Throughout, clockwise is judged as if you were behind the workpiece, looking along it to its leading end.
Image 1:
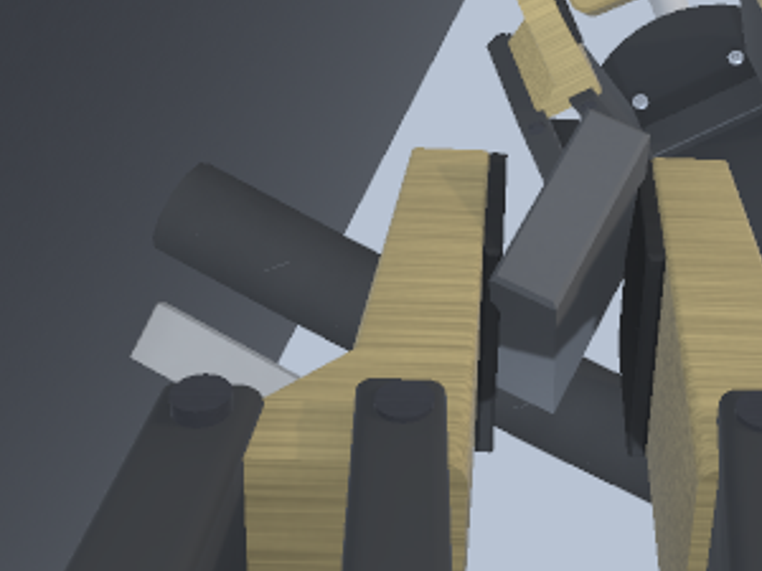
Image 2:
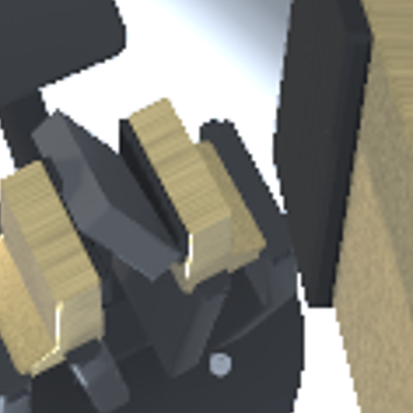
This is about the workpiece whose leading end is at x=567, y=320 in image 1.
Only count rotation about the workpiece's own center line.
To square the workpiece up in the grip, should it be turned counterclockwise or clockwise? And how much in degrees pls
25 degrees counterclockwise
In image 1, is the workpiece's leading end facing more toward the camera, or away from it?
away
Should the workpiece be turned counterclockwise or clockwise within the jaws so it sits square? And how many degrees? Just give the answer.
25 degrees counterclockwise
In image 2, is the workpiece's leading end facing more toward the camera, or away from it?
toward
